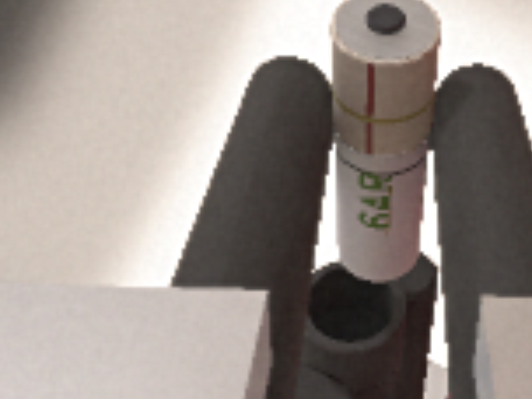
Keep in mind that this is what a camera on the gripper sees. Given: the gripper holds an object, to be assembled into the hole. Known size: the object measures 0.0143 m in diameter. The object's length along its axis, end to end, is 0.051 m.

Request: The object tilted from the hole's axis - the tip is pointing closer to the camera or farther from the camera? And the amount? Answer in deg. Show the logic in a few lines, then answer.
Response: If it were straight, the object would be seen about 35° from end-on
It's seen about 35° from end-on
Its back end leans 35 - 35 = 0°
Final answer: 0°

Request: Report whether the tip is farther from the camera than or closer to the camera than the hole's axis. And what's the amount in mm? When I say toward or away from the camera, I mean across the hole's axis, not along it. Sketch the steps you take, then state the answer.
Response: Tip at (378, 247), hole at (351, 303)
Gap along the axis ≈ 10.4 mm
Pushed straight in, it lands at (377, 280)
Its miss has a component of 23.1 px farther from the camera
Scale that way ≈ 4.72 px/mm
Offset = 23.1 / 4.72 = 4.9 mm
Final answer: farther, 4.9 mm
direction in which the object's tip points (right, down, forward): [-0.06, 0.58, 0.81]
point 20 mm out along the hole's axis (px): (350, 238)
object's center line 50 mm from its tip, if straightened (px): (385, 23)
